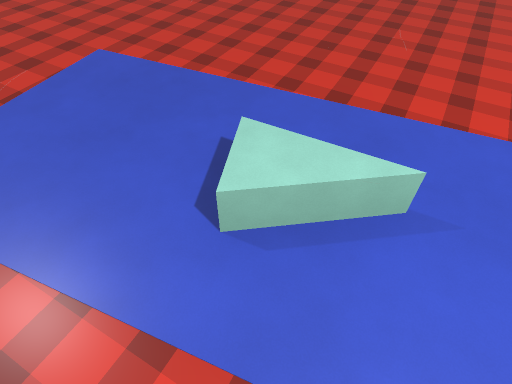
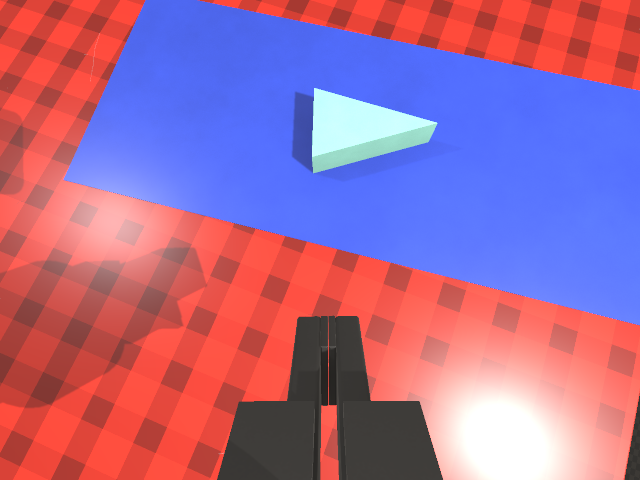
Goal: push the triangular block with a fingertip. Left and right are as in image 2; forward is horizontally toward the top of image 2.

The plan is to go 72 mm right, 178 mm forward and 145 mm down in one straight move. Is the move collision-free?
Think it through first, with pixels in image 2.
Path of the gripper's tip: (328, 343) to (413, 121)
Height above the table: 157 mm to 12 mm
After 212 mm, a finger hits the triangular block at (395, 134).
Answer: No
